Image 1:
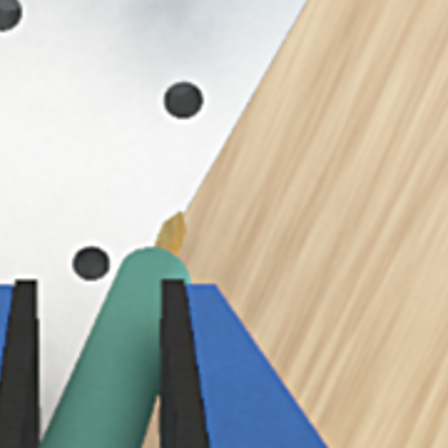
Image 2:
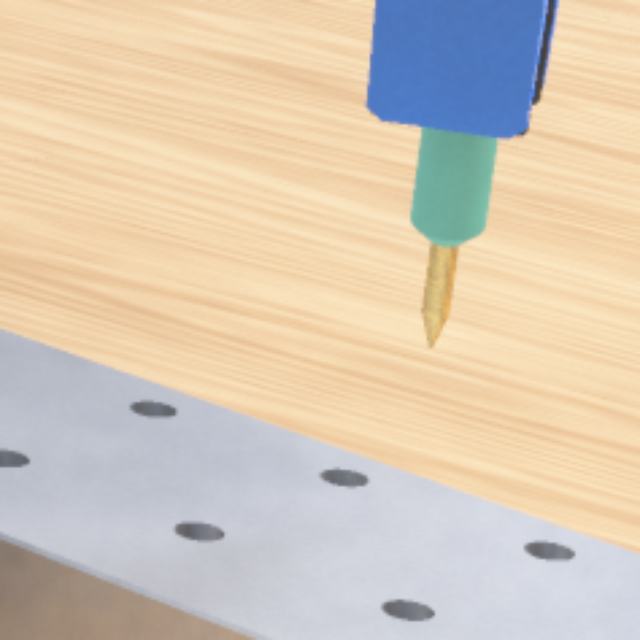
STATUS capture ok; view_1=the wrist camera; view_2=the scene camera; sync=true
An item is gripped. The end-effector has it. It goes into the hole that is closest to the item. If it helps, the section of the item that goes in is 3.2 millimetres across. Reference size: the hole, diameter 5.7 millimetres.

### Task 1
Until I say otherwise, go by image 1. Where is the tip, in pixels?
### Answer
(180, 211)
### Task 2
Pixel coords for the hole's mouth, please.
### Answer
(183, 100)
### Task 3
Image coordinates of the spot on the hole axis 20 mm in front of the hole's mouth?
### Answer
(195, 161)
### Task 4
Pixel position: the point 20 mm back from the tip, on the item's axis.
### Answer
(147, 298)
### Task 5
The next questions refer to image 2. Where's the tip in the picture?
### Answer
(430, 347)
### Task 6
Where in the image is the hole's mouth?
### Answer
(344, 477)
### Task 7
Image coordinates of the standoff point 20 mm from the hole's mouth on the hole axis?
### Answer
(366, 313)
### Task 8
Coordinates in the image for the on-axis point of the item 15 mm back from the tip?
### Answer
(446, 233)
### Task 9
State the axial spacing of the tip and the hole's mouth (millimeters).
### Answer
17.7
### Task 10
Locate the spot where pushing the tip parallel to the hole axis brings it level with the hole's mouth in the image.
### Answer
(410, 493)
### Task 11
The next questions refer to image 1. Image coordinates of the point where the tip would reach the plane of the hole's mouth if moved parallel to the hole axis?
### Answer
(171, 153)
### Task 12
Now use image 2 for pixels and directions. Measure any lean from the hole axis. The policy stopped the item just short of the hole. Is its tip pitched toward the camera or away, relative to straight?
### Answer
Its tip is pitched away from the camera.
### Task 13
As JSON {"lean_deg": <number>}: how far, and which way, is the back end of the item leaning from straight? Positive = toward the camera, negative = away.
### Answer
{"lean_deg": 14.1}
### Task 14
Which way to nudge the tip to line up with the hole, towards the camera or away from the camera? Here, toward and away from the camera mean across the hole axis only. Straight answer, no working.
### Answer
away
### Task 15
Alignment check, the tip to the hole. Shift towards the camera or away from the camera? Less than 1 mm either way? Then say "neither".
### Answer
away
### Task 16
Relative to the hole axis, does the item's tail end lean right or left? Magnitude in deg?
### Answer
0.3 deg left
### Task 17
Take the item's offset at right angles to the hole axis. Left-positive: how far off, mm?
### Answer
-7.6 mm
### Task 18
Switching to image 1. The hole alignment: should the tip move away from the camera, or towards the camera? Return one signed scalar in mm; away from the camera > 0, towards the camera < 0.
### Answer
-7.4
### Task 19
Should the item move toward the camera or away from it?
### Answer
toward
